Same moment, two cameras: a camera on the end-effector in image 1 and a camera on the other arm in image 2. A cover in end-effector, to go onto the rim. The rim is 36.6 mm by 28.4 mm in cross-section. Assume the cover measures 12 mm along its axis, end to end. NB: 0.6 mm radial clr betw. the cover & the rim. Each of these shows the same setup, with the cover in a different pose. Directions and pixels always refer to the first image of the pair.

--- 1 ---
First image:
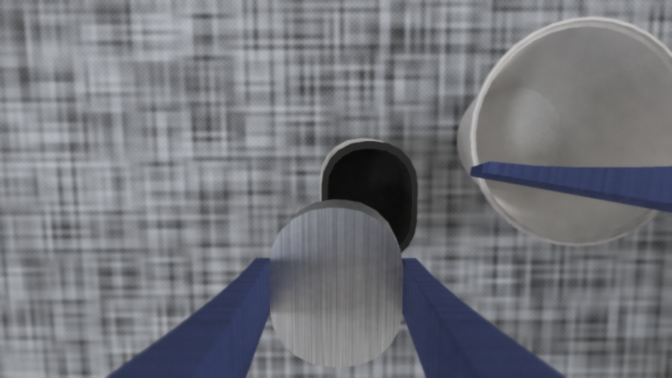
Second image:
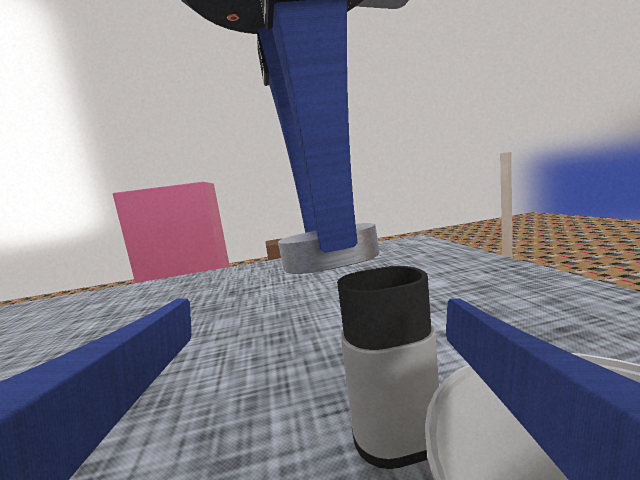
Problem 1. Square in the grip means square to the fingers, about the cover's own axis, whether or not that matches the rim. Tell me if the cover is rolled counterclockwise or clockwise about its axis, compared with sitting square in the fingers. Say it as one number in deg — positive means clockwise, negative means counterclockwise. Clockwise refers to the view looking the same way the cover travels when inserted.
0
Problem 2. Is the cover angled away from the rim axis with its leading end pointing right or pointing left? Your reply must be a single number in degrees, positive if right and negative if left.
3
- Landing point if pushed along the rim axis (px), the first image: [337, 263]
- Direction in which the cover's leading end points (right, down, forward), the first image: [0.06, -0.14, 0.99]

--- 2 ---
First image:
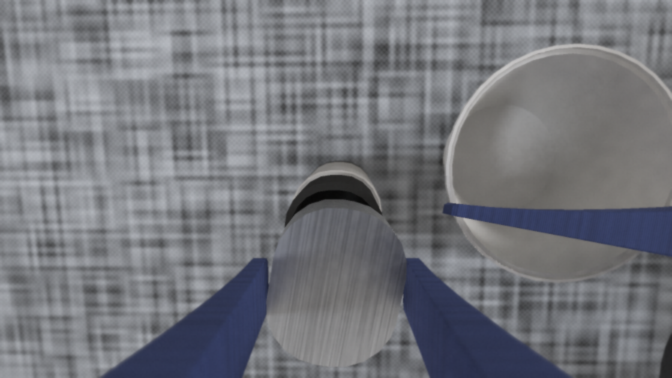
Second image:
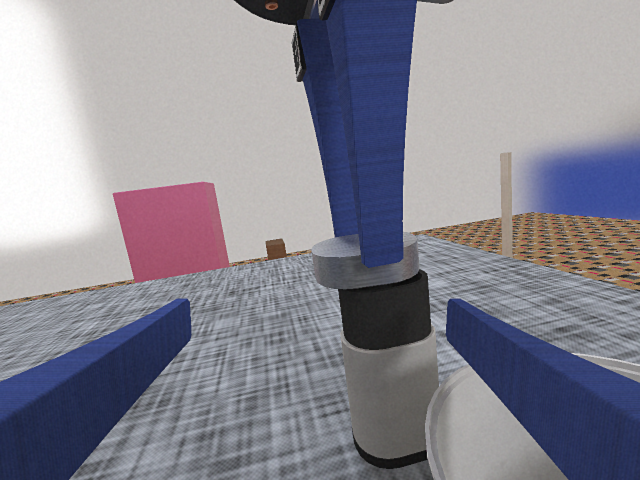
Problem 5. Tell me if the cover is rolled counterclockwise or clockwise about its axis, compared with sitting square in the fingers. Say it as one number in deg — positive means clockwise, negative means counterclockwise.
10
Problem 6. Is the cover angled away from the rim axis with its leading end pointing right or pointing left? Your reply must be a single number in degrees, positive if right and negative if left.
-3
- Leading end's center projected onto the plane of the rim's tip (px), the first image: [335, 267]
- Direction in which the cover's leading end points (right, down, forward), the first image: [-0.02, -0.15, 0.99]

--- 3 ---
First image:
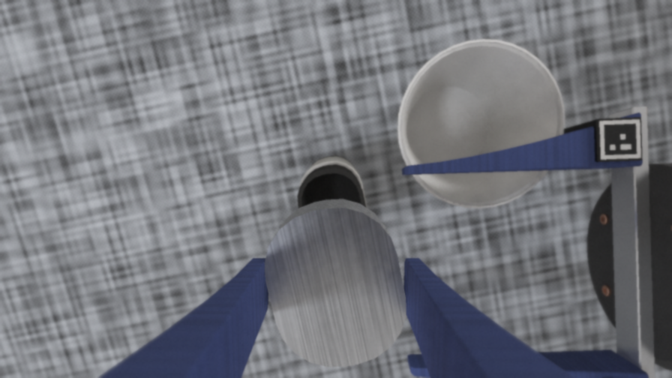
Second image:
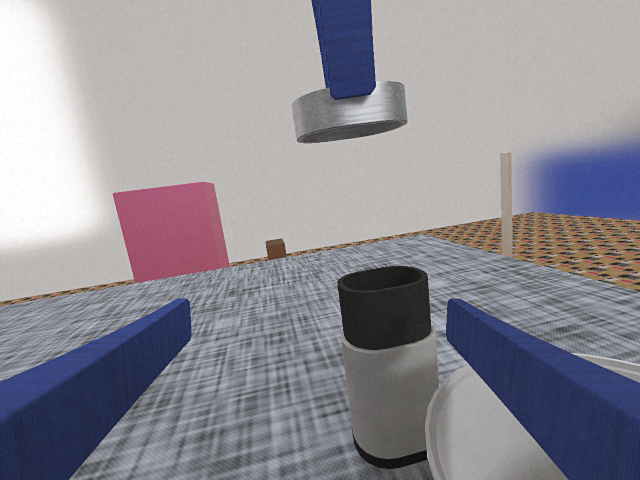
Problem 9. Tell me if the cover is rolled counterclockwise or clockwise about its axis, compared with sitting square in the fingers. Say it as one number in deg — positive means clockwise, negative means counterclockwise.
-12
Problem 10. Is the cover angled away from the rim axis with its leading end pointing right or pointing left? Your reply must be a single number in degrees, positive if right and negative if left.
0
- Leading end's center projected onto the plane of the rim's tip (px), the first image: [336, 225]
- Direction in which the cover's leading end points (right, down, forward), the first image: [0.00, -0.15, 0.99]

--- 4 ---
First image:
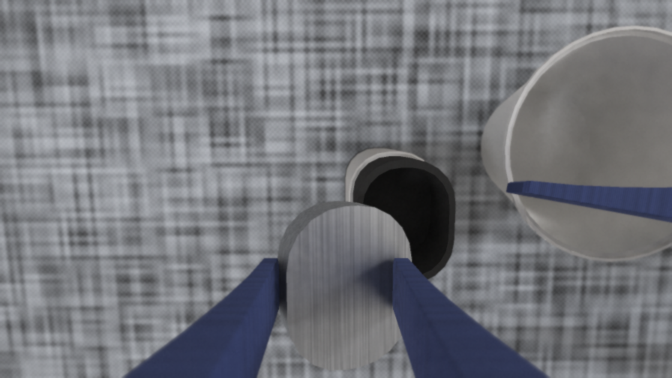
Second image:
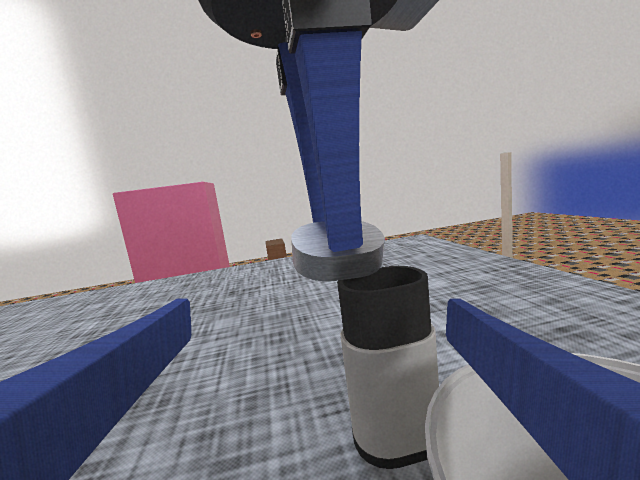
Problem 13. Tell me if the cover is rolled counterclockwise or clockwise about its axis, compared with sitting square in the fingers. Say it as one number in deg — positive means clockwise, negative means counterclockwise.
-1
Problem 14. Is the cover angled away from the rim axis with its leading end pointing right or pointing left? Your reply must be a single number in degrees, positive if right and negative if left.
-19
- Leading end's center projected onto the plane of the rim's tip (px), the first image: [336, 267]
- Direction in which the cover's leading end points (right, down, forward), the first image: [-0.33, -0.07, 0.94]
